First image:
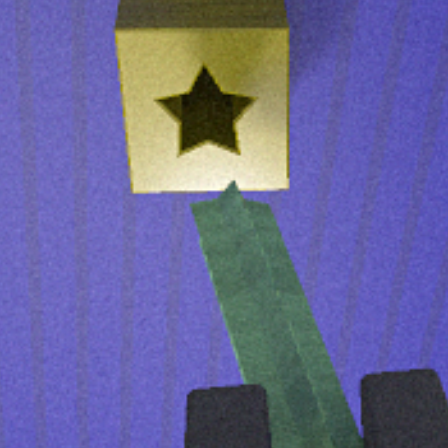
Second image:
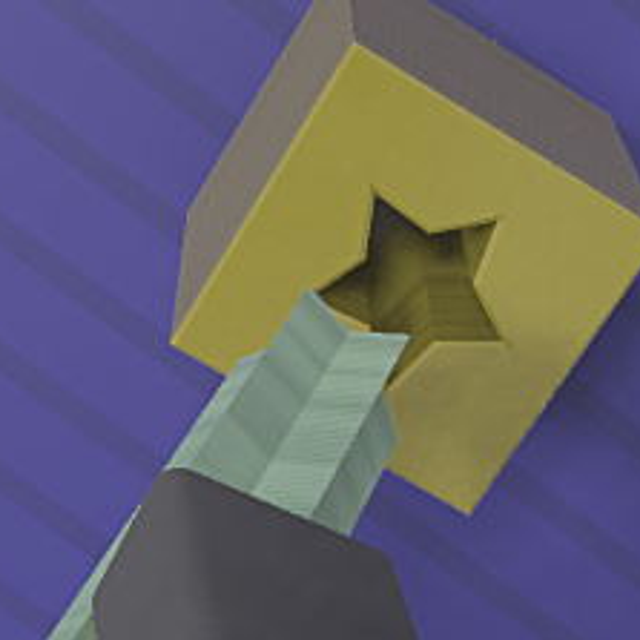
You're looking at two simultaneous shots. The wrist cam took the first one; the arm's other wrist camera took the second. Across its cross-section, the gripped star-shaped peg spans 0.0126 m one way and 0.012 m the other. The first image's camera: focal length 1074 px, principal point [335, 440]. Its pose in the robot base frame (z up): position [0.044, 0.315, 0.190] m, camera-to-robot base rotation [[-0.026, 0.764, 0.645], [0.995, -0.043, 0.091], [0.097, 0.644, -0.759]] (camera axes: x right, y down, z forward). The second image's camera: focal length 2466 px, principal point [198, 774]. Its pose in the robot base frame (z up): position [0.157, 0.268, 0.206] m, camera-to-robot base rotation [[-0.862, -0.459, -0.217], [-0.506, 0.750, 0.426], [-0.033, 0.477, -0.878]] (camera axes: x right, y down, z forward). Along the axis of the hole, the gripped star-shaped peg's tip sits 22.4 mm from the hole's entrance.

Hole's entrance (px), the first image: [206, 114]
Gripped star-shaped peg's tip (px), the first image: [227, 214]
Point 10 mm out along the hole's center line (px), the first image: [207, 140]
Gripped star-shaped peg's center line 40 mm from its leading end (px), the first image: [294, 401]
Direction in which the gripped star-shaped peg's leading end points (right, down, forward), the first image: [-0.28, -0.75, 0.60]
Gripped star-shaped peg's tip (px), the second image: [330, 374]
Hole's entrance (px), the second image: [414, 291]
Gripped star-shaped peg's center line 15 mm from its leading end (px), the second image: [275, 465]
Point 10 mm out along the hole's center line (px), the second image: [420, 331]
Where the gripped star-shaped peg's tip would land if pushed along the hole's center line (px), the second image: [326, 278]
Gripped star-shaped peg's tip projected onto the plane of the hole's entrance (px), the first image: [224, 150]

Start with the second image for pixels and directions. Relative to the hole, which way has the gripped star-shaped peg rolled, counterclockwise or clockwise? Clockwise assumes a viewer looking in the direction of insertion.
Clockwise

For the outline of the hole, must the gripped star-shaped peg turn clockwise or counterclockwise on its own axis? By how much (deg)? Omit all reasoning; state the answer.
Counterclockwise, 9 degrees

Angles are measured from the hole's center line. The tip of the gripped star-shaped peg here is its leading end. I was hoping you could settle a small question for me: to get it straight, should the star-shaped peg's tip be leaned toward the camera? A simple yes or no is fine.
No

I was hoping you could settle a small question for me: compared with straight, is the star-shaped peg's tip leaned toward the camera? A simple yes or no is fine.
Yes

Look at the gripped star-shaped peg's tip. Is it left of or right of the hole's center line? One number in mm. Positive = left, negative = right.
+6.7

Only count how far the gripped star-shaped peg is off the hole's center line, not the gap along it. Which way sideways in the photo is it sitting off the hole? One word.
left

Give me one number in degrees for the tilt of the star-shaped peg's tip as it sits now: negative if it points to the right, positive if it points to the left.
-15°

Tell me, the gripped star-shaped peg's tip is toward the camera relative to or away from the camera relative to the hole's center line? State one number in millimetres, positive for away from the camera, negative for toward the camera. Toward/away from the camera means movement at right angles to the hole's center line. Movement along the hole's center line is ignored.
-1.8

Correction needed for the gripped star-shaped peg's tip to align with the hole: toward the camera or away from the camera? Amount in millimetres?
Away, 1.8 mm
